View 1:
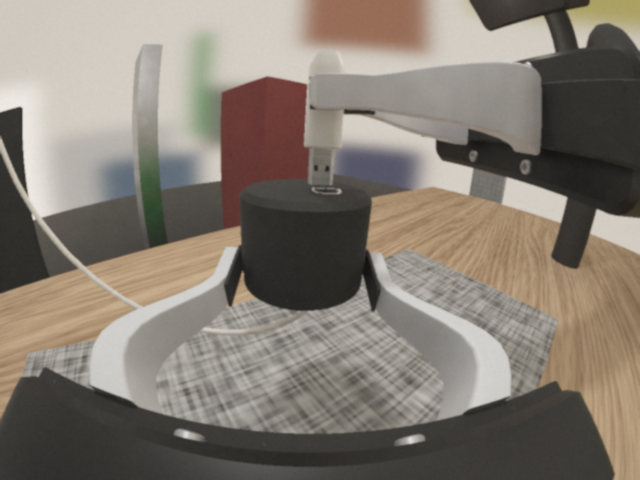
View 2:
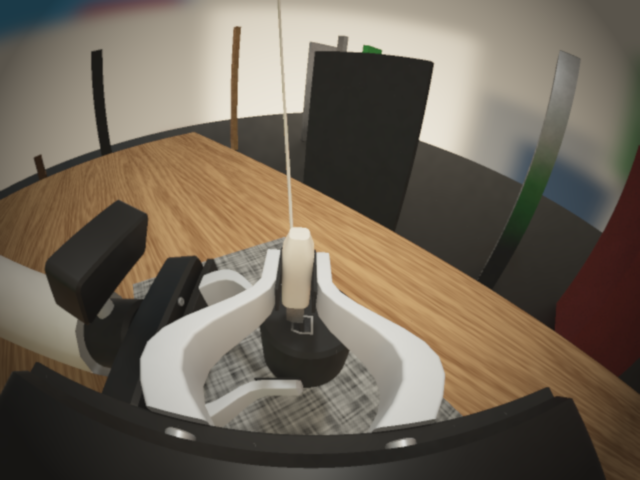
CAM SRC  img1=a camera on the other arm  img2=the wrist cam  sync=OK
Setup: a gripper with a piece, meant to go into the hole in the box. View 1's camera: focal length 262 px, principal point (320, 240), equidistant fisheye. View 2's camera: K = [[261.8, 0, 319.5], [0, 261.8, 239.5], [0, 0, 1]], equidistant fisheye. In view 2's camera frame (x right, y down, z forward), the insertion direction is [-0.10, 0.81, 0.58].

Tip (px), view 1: (320, 184)
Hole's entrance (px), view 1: (326, 190)
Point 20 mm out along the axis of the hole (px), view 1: (330, 132)
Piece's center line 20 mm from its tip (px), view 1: (323, 123)
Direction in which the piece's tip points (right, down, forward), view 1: [-0.06, 0.93, 0.37]
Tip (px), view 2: (294, 315)
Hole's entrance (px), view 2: (302, 324)
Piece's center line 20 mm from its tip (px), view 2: (296, 284)
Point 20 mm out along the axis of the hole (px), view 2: (304, 294)
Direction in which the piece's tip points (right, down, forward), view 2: [-0.10, 0.81, 0.58]
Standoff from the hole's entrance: 2.8 mm
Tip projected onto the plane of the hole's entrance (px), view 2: (294, 319)
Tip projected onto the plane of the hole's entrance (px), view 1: (319, 192)
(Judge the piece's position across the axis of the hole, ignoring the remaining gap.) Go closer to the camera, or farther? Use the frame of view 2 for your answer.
Closer.
